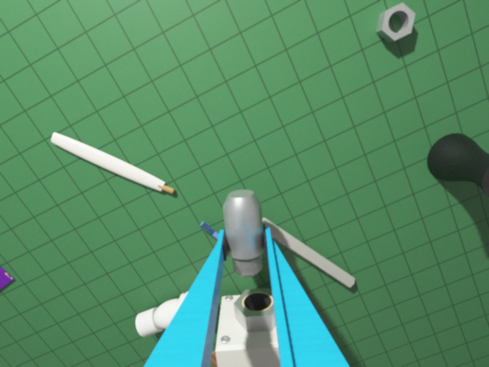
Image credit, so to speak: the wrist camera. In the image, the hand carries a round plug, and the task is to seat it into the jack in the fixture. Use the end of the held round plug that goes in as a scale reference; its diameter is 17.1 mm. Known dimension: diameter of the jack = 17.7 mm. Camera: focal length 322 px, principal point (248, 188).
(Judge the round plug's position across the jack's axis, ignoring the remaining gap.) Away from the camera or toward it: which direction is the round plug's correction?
Away from the camera.
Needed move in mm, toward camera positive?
-5.4 mm
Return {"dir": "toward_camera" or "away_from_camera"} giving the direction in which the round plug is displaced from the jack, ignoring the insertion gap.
{"dir": "toward_camera"}
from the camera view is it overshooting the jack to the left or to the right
to the left
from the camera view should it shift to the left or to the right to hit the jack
to the right
